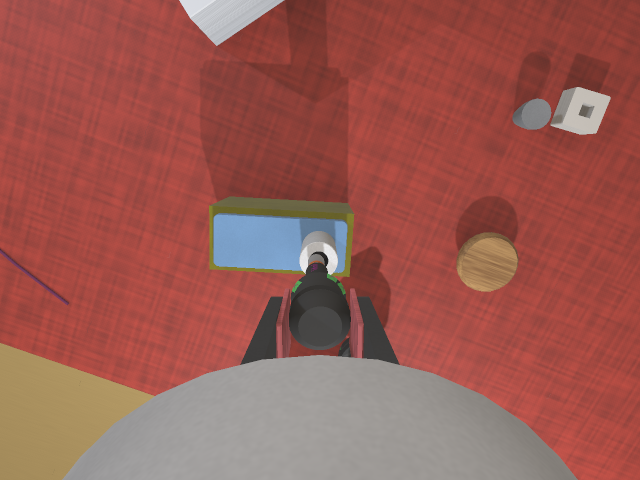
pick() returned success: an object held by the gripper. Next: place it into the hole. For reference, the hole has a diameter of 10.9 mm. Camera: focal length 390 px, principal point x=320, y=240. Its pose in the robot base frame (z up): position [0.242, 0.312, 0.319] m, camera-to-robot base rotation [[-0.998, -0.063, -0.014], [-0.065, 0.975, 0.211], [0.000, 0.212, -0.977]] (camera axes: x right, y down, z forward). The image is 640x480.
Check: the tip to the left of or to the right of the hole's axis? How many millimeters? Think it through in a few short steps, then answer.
Tip at x=316, y=261, hole at x=318, y=260
Gap along the axis ≈ 1.8 mm
Pushed straight in, it lands at x=316, y=261
Its miss has a component of 2.6 px to the left
Scale that way ≈ 1.72 px/mm
Offset = 2.6 / 1.72 = 1.5 mm
Answer: 1.5 mm left
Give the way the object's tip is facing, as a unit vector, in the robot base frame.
[0.03, -0.03, -1.00]
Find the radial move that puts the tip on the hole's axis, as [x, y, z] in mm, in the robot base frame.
[-1.5, -0.3, 0.0]
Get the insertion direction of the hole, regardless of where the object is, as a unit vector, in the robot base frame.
[0.00, 0.00, -1.00]
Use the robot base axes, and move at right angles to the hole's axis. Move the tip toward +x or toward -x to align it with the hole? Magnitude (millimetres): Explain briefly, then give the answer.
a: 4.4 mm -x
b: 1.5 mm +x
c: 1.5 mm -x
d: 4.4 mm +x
Move to the right ≈ 1.5 mm, along [-1.00, -0.04, 0.00]
Move away from the viewer ≈ -0.2 mm, along [-0.04, 1.00, 0.00]
x: 1.5 × -1.0 + -0.2 × -0.04 = -1.5 mm
Answer: c
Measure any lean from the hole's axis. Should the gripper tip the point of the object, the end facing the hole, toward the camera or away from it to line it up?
Away from it
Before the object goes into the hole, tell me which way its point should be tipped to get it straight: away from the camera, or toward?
Away
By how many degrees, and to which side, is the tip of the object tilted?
2° to the left
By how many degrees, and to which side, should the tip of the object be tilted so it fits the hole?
2° to the right
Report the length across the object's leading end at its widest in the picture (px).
16
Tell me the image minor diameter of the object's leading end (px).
15
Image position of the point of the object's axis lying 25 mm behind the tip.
x=317, y=276
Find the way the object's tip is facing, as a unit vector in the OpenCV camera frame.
[-0.03, -0.25, 0.97]
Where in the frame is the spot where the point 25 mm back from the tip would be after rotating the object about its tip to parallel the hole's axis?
x=315, y=274
